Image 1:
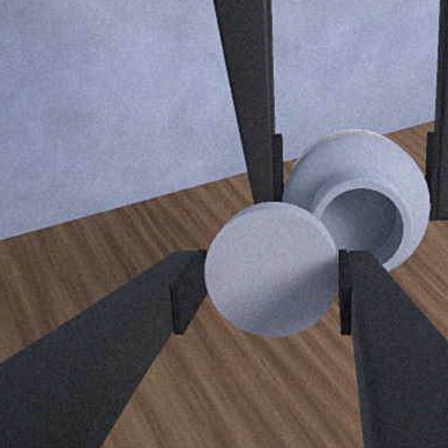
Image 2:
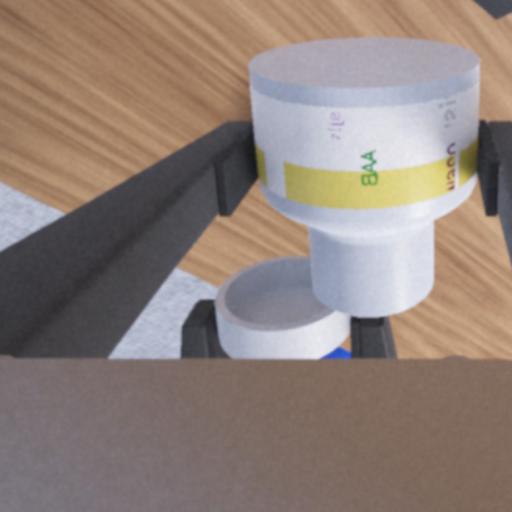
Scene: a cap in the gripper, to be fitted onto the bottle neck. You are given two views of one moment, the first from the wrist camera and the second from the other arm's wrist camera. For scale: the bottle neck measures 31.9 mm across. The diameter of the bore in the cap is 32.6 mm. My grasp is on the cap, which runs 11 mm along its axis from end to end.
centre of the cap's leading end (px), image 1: [275, 263]
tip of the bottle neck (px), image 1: [360, 230]
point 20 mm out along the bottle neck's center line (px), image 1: [365, 248]
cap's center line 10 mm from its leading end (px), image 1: [272, 274]
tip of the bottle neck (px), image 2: [373, 282]
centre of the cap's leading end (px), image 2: [284, 289]
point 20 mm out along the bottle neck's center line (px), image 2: [375, 344]
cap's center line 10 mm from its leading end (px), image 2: [287, 319]
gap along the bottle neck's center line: 7 mm
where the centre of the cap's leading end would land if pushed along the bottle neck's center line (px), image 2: [282, 265]
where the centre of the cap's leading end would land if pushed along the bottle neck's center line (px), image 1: [277, 256]

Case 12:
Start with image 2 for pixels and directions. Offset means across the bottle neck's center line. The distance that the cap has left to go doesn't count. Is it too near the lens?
No

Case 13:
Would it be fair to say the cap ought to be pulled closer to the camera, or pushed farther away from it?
pulled

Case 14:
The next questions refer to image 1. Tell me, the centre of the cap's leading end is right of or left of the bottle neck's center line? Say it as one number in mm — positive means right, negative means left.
-25

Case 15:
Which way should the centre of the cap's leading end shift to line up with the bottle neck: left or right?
right
